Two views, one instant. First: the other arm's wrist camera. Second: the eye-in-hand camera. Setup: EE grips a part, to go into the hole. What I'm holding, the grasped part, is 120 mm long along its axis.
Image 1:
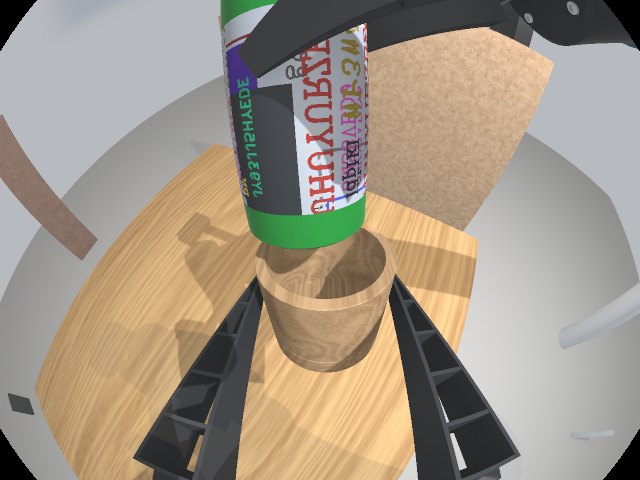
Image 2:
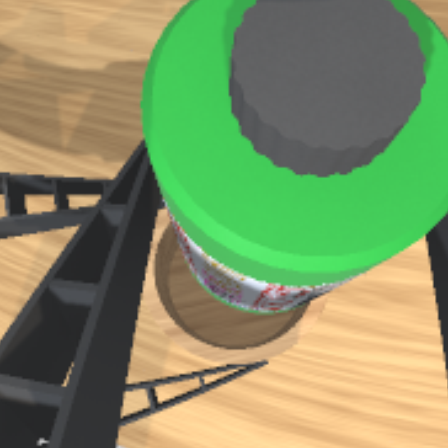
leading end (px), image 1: (306, 217)
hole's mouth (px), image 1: (325, 251)
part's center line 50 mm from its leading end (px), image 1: (298, 111)
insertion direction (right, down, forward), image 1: [0.03, 0.81, 0.59]
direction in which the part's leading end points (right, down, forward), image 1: [0.04, 0.83, 0.56]
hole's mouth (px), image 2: (235, 269)
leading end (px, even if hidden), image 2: (263, 231)
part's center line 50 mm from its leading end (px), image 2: (279, 192)
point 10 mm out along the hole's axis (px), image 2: (235, 265)
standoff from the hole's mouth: 12 mm
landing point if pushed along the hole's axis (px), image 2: (262, 237)
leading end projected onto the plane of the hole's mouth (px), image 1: (307, 237)
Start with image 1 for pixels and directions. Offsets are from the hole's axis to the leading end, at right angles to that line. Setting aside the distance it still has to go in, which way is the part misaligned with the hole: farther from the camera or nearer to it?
Farther
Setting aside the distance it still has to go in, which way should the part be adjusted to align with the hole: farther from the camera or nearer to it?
Nearer
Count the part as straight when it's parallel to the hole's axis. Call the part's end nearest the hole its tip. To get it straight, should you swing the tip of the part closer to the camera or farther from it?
farther
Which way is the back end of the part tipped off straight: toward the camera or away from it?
The back end is tipped away from the camera.
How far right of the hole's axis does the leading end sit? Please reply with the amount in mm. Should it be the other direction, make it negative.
-8
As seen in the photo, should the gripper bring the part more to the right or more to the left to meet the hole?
It should bring it more to the right.
